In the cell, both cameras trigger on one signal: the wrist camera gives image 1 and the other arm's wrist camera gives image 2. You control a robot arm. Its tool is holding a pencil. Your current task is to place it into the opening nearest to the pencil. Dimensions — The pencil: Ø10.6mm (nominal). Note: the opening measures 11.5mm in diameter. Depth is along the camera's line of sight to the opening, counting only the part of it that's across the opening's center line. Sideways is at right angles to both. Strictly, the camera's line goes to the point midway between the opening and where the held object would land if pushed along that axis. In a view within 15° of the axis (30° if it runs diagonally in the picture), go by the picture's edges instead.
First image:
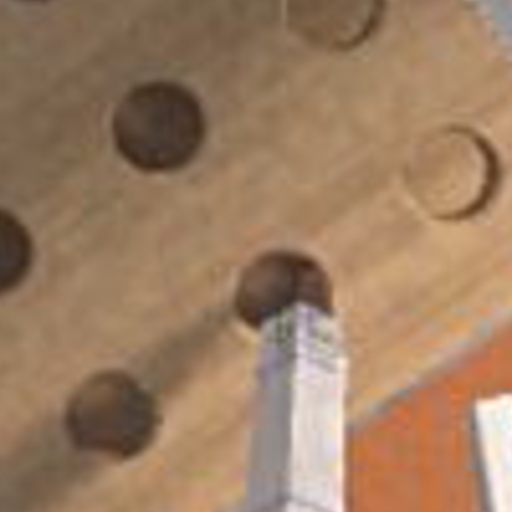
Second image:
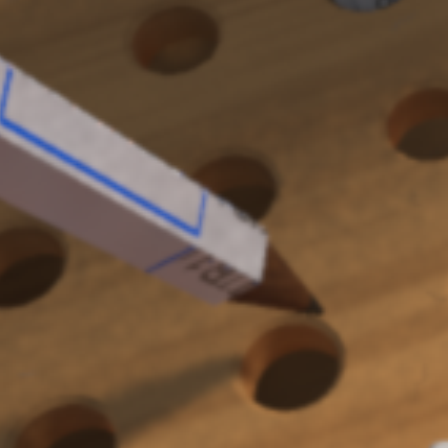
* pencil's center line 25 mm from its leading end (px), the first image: (302, 351)
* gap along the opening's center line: 3.8 mm
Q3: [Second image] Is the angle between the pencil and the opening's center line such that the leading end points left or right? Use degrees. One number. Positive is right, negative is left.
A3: +17
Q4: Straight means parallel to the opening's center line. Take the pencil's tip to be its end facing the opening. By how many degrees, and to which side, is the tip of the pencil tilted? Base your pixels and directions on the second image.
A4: 17° to the right
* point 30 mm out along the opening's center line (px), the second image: (220, 226)
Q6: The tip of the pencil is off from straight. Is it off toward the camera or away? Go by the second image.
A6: away
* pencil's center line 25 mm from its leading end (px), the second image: (213, 250)
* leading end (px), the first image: (307, 259)
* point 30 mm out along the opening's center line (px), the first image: (313, 343)
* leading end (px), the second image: (319, 311)
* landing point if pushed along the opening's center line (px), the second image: (326, 326)
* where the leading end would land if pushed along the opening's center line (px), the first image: (303, 255)
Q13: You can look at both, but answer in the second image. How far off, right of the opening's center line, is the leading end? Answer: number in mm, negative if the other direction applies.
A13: +5.6
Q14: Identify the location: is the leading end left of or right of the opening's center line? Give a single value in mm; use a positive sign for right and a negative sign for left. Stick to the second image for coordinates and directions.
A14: +5.6
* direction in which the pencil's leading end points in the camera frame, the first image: [0.00, -0.56, 0.83]
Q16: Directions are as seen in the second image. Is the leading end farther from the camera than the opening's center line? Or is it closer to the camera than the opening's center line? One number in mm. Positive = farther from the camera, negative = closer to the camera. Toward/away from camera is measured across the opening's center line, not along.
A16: +2.5
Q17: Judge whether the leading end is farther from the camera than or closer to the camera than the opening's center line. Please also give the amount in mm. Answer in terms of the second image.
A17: 2.5 mm farther
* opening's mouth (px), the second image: (288, 363)
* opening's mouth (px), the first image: (280, 299)
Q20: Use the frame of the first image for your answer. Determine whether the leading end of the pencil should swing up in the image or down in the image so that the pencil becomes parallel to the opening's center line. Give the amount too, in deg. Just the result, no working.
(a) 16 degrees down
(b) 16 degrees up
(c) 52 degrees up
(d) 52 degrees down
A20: a
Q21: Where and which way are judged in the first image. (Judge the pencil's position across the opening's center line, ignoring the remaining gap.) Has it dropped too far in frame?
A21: No
